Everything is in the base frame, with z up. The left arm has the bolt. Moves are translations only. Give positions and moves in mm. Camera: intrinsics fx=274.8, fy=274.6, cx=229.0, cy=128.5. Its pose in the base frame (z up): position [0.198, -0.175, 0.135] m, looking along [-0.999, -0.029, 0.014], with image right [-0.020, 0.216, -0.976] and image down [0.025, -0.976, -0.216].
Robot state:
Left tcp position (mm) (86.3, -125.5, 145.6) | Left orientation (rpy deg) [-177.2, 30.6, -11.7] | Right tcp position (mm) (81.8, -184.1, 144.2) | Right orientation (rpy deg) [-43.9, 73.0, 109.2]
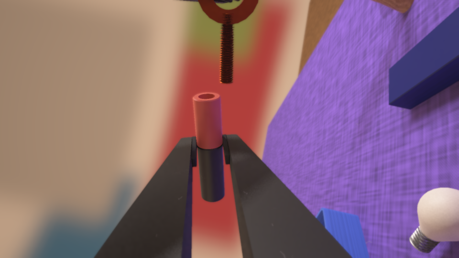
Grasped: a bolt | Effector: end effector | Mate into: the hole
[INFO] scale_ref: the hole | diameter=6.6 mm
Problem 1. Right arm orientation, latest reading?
[-43.9, 73.0, 109.2]
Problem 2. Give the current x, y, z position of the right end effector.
(81.8, -184.1, 144.2)
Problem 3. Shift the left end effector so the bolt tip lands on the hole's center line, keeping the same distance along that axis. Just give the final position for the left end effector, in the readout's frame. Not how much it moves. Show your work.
Now at (86.3, -125.5, 145.6)
Move by (13.6, -7.5, 5.7)
x: 86.3 + 13.6 = 99.9
y: -125.5 - 7.5 = -133.0
z: 145.6 + 5.7 = 151.3
Answer: (99.9, -133.0, 151.3)
